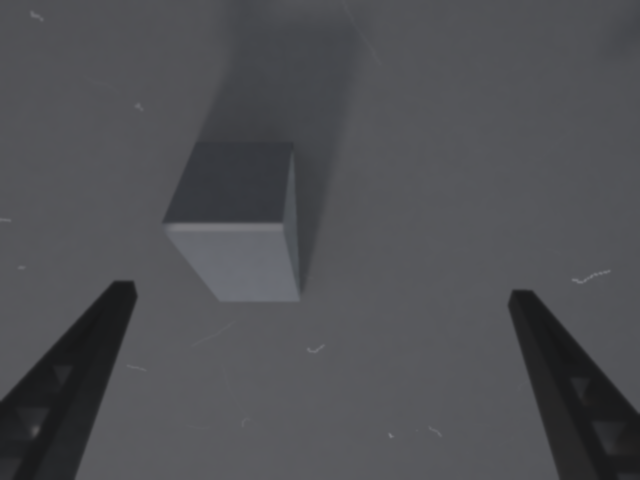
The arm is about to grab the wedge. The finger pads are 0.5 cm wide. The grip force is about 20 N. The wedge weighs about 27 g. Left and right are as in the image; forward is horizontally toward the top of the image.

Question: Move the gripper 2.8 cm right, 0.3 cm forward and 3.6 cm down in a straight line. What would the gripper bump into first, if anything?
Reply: The wedge
